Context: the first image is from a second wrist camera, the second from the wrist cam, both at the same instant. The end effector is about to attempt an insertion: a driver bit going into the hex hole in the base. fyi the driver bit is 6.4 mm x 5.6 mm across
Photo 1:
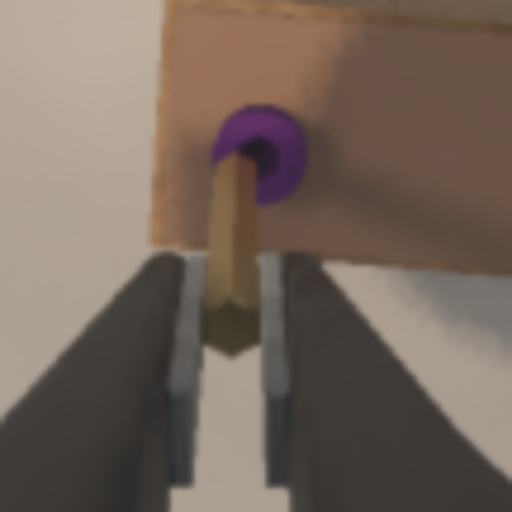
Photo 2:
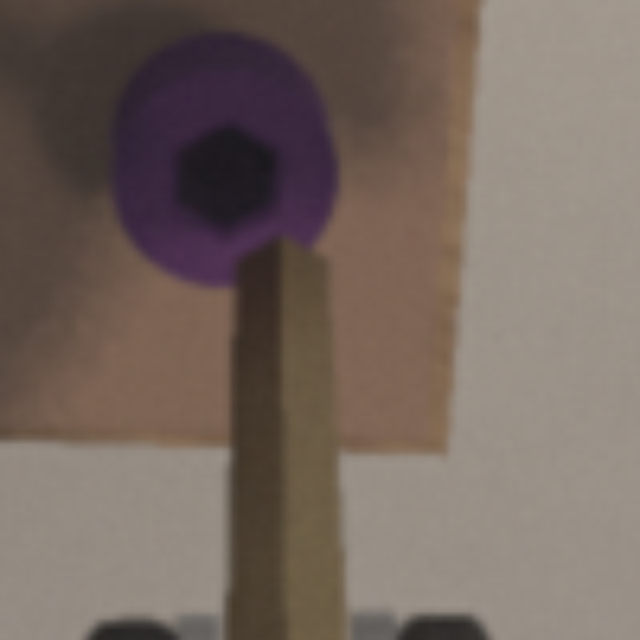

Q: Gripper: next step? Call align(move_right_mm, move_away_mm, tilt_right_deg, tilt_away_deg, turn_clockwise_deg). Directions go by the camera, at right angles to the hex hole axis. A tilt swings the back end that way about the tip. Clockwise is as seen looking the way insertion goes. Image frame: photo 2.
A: align(-2.6, -1.3, 3, 0, 4)
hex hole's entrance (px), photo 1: [259, 159]
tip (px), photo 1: [235, 174]
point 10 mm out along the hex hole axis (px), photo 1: [256, 173]
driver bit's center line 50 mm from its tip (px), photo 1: [232, 274]
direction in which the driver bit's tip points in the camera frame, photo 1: [0.00, -0.26, 0.97]
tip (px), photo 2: [281, 283]
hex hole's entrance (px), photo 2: [225, 180]
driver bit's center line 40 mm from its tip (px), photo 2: [285, 586]
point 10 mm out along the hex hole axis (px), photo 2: [231, 233]
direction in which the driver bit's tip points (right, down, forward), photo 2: [-0.01, -0.20, 0.98]
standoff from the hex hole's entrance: 1.59 cm
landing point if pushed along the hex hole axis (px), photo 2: [267, 193]
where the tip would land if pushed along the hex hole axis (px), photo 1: [241, 152]
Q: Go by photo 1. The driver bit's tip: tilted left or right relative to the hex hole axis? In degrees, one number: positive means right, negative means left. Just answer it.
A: -3
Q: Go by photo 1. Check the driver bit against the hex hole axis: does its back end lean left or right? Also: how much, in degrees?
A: right, 3 degrees
